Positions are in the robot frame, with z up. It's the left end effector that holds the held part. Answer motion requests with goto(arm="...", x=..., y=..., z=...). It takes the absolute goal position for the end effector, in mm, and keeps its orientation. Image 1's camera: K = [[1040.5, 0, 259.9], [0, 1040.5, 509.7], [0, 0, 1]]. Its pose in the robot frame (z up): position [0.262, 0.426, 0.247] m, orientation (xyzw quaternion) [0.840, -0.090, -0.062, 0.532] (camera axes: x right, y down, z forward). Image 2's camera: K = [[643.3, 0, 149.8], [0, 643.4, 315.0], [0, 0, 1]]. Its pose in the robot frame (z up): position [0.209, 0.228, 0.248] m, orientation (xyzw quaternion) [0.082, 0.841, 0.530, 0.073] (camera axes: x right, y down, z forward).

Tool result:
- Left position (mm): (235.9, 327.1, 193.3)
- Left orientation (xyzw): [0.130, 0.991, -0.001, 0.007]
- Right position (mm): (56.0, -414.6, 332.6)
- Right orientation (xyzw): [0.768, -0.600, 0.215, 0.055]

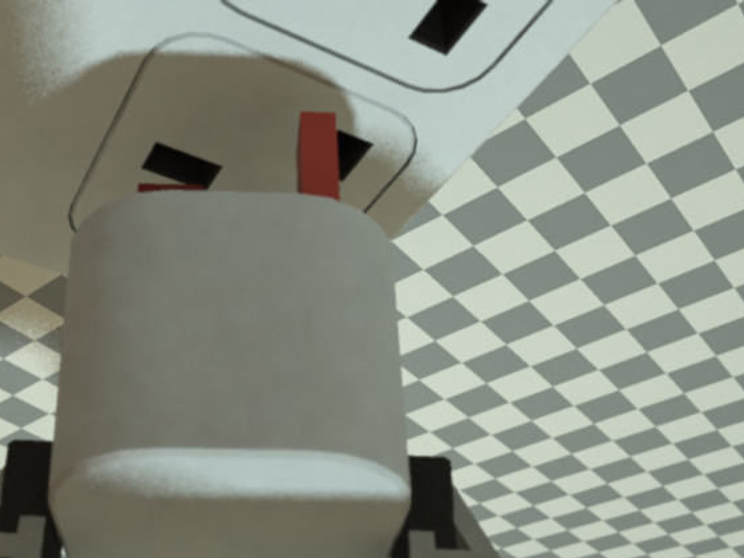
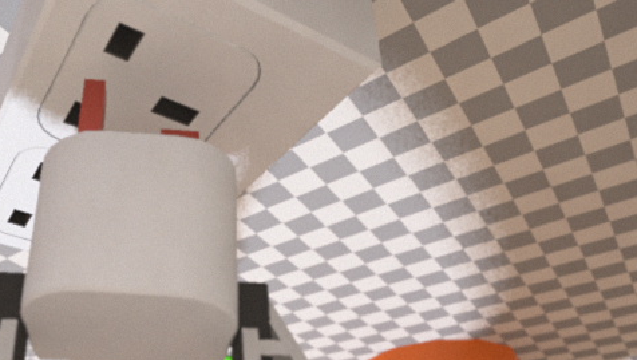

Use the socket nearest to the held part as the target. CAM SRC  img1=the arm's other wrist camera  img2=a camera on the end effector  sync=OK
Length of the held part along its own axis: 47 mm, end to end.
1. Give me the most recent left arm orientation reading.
[0.130, 0.991, -0.001, 0.007]

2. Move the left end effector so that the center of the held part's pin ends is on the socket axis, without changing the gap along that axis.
goto(arm="left", x=235.2, y=322.9, z=193.3)
